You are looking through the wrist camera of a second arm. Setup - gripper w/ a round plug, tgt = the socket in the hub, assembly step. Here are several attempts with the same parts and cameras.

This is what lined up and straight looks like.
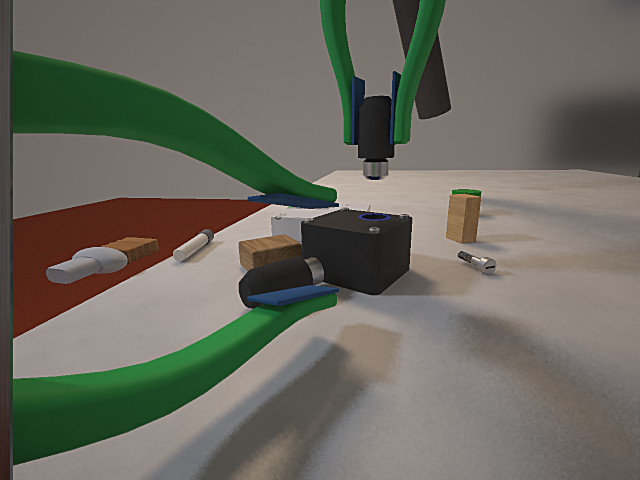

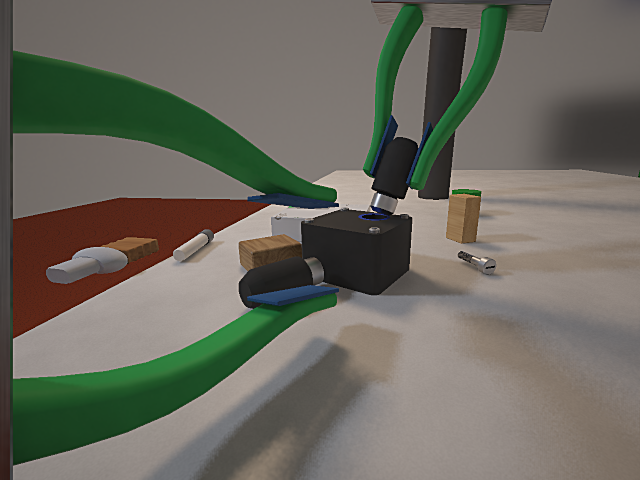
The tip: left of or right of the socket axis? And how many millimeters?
4 mm right

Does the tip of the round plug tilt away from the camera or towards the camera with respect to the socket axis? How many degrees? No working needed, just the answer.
15° towards

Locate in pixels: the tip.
(380, 213)

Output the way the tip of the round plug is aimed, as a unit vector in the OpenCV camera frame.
[-0.33, 0.94, 0.08]

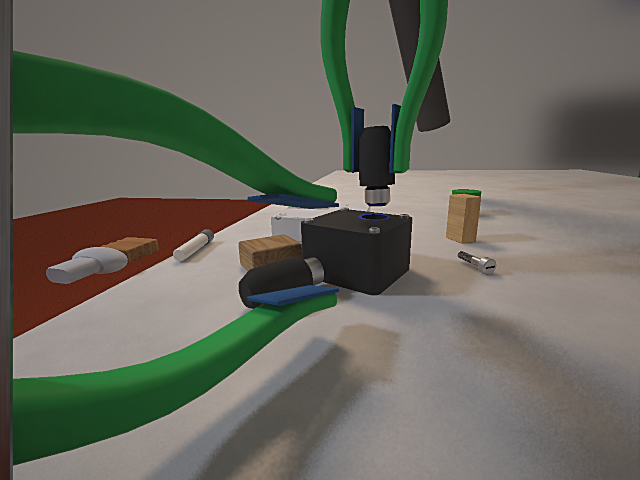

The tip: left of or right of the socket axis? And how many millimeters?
2 mm right

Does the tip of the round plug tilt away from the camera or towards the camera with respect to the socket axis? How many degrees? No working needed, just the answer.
4° towards

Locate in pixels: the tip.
(377, 205)

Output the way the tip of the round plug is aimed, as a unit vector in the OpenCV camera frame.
[0.06, 0.97, 0.22]

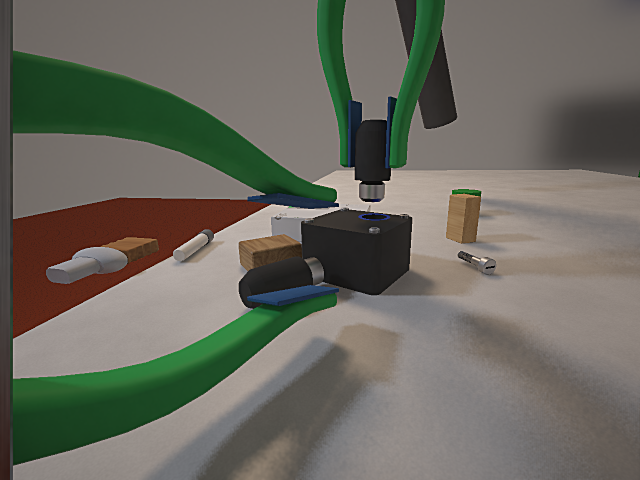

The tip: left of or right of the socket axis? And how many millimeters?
2 mm left

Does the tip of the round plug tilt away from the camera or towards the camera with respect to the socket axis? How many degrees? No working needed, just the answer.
3° towards

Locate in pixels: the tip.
(371, 201)

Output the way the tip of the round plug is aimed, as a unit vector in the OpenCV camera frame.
[0.00, 0.97, 0.24]

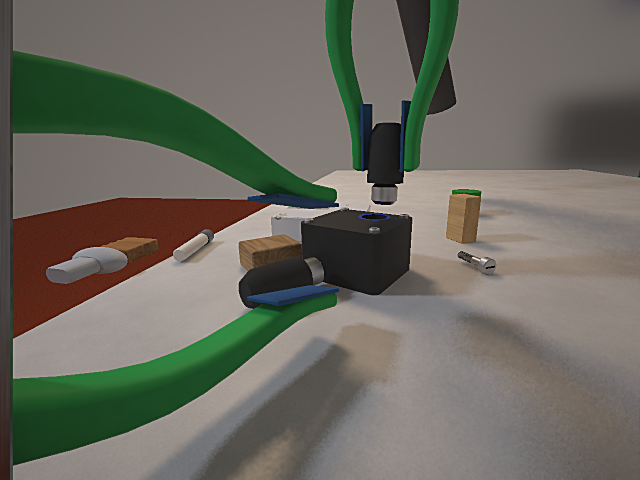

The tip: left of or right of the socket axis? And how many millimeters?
6 mm right

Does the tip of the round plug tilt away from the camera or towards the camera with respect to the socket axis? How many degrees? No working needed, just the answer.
4° towards

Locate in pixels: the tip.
(383, 203)

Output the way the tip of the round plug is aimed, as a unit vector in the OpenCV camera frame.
[-0.01, 0.97, 0.23]

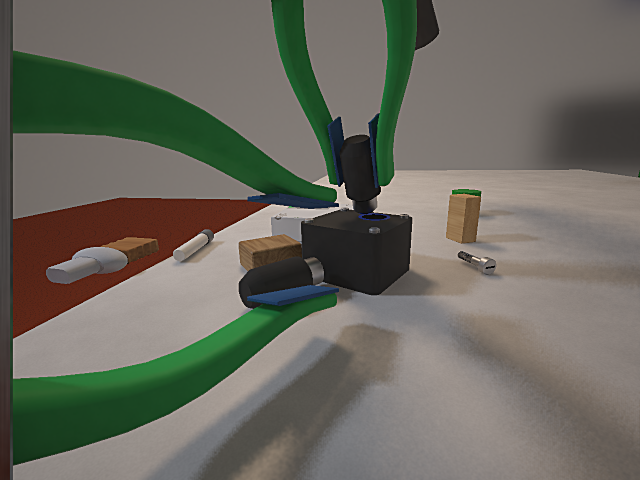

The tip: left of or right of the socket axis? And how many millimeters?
6 mm left

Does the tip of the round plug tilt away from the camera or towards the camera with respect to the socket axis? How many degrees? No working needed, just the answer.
19° away

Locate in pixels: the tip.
(365, 209)

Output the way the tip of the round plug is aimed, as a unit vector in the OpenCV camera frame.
[0.19, 0.81, 0.56]

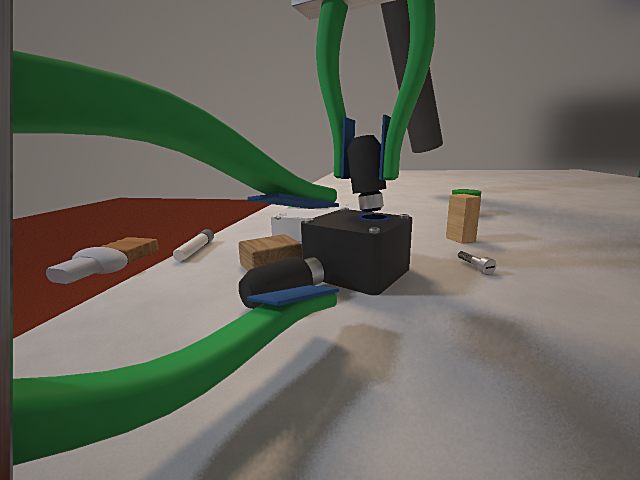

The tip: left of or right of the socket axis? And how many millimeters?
2 mm left

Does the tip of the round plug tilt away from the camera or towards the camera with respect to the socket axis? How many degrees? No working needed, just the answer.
7° towards

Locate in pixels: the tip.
(372, 211)

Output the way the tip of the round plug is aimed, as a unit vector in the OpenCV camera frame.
[0.15, 0.98, 0.14]

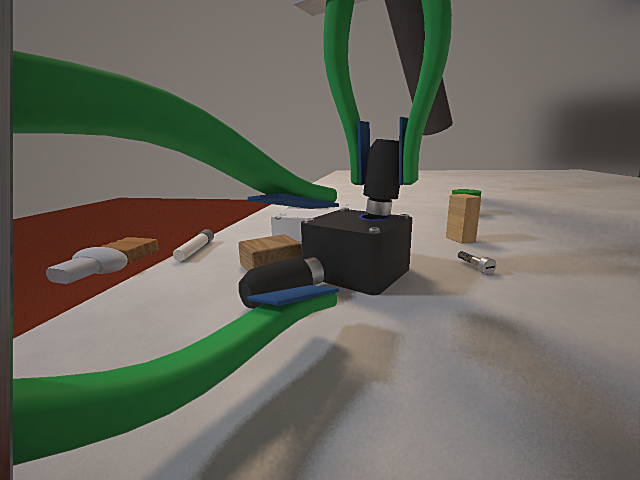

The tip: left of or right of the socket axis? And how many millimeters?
2 mm right

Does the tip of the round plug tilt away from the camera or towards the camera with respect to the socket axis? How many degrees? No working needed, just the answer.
0°

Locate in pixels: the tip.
(377, 216)

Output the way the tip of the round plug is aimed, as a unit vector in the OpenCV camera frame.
[-0.08, 0.95, 0.30]
